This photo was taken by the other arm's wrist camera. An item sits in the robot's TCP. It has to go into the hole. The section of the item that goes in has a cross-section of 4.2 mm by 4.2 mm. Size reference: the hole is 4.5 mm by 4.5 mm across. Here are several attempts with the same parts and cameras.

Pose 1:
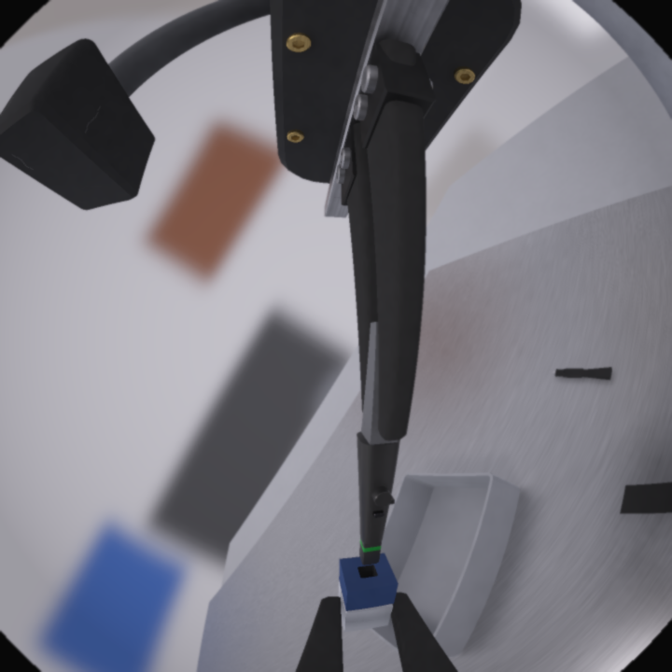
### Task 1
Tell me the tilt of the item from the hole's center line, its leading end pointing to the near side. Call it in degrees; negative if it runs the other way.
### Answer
0
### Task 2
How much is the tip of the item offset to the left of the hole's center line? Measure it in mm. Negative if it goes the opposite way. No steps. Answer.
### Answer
0.0

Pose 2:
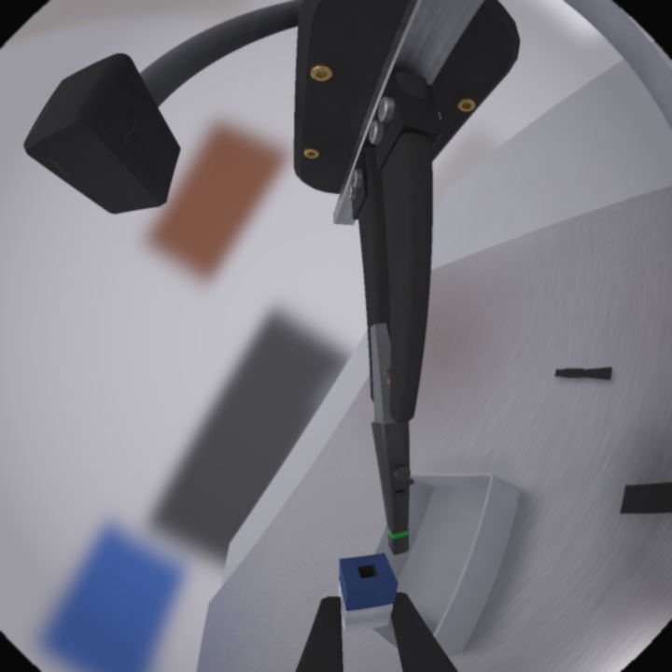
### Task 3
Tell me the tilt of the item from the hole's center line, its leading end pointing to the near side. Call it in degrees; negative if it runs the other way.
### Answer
10
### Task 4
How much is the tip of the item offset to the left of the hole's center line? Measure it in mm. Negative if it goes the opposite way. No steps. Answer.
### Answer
-7.1

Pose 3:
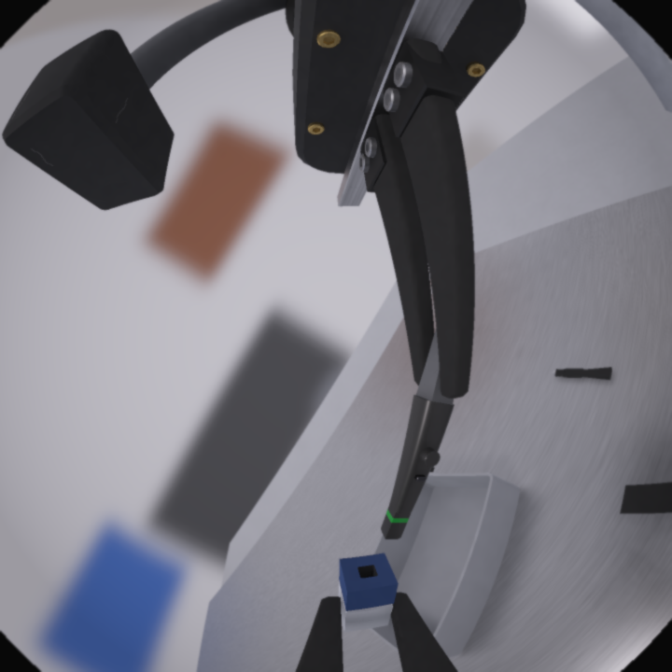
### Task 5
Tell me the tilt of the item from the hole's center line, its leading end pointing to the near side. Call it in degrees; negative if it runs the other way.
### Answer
6
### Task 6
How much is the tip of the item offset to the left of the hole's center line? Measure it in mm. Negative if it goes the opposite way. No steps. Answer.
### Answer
-4.3

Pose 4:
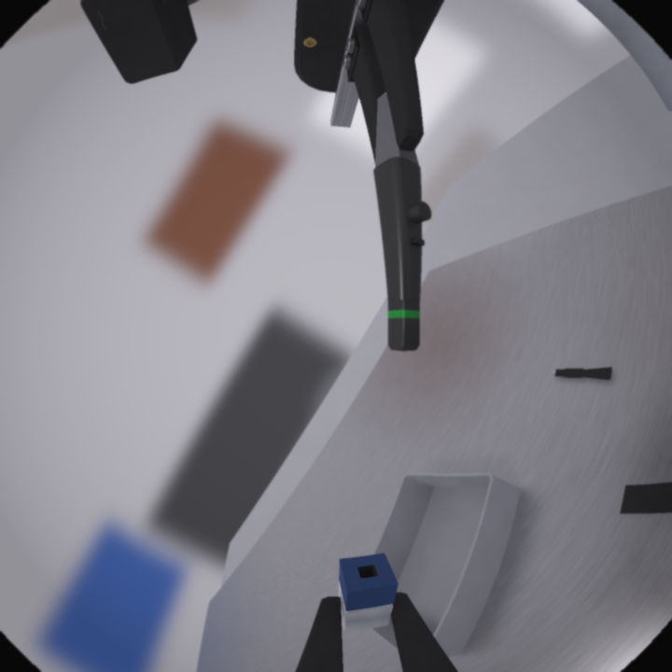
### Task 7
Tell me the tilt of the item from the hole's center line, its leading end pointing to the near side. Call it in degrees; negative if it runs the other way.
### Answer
-2
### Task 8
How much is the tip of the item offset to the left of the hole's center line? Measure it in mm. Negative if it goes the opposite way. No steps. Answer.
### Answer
-4.3

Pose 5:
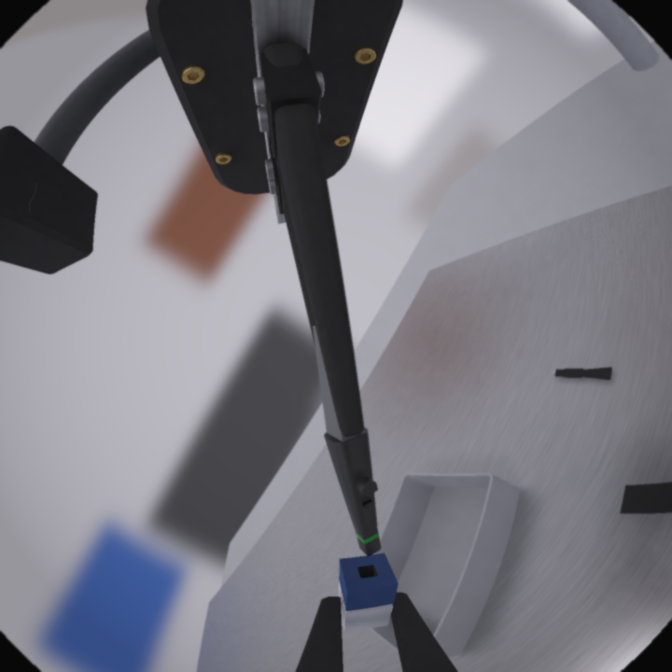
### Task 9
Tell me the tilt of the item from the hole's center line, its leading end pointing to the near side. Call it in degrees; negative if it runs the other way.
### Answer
-3
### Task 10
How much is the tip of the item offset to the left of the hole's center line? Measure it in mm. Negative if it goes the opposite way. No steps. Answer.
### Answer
-0.2

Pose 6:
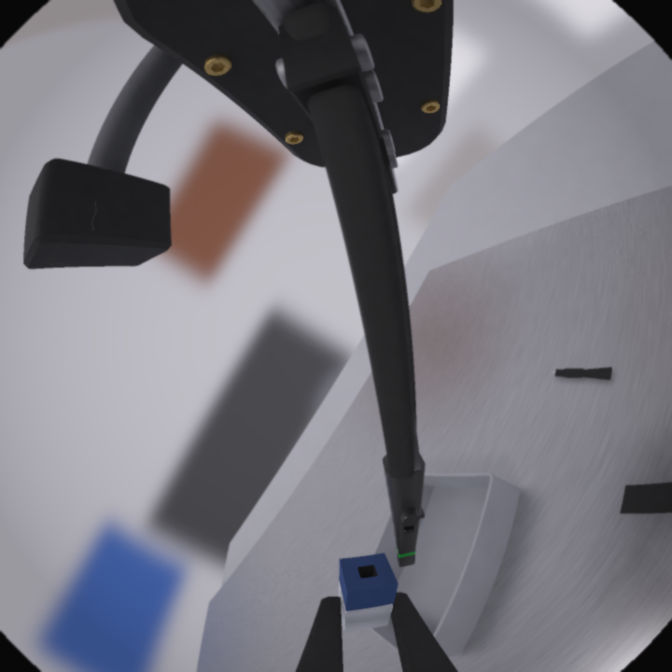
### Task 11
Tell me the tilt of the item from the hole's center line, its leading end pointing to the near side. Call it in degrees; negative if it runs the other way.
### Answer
-9
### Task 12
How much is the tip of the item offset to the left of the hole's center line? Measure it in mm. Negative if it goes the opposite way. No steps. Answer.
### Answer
-9.4

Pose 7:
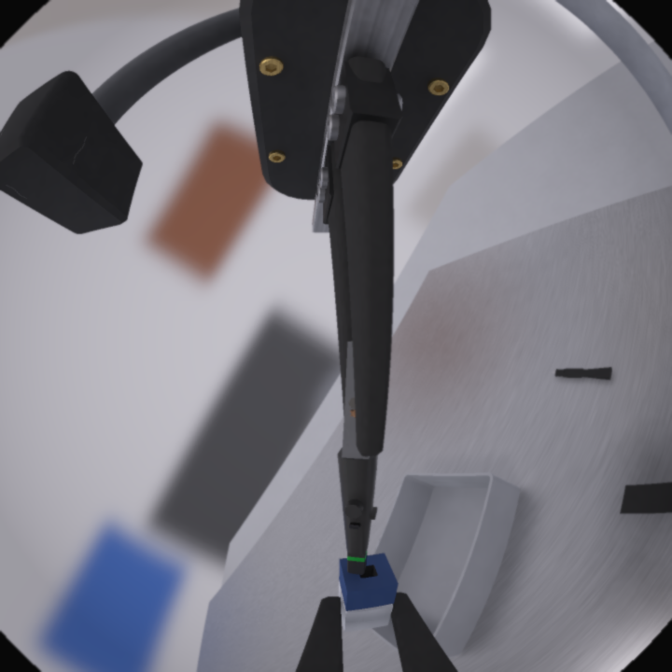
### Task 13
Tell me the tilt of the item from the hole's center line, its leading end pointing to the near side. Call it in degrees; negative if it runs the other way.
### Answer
2
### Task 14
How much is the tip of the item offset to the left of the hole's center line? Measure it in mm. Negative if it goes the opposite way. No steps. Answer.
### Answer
2.7

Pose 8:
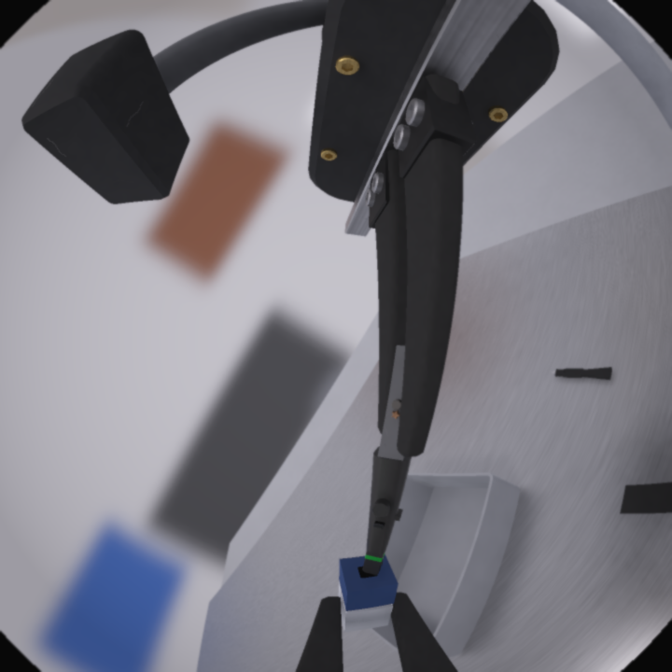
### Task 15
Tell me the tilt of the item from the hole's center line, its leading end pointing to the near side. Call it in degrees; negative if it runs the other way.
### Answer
3
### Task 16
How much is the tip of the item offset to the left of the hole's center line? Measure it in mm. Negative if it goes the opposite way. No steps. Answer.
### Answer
-1.1
